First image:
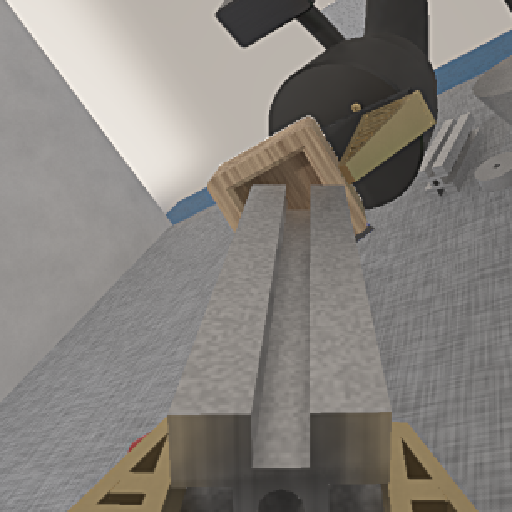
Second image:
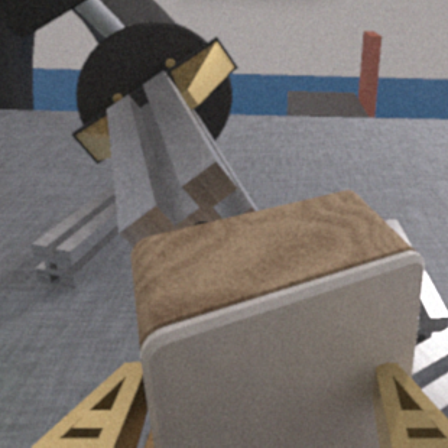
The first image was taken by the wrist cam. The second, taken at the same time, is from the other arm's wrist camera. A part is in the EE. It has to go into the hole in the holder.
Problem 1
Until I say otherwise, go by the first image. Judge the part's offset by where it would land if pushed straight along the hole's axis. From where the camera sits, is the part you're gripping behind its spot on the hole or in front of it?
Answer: In front
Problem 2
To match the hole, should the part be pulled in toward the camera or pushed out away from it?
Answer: Pushed out
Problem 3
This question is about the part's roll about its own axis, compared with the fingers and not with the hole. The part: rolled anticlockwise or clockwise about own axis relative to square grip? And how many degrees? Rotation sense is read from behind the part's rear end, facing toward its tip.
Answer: 0.2 deg anticlockwise
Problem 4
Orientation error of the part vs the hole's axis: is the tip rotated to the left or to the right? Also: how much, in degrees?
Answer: 0.8 deg left
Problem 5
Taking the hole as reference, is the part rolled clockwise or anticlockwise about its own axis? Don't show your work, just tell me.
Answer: Clockwise
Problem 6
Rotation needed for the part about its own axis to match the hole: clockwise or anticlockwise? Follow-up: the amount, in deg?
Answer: 29.8 deg anticlockwise
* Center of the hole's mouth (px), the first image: (287, 205)
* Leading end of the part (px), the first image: (298, 228)
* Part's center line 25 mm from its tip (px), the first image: (296, 263)
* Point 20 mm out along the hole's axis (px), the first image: (284, 225)
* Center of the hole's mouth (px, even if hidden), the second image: (258, 306)
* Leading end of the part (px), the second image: (201, 231)
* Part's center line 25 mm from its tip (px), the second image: (184, 188)
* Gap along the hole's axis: 31 mm
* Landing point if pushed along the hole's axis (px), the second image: (230, 313)
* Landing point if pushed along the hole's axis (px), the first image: (301, 197)
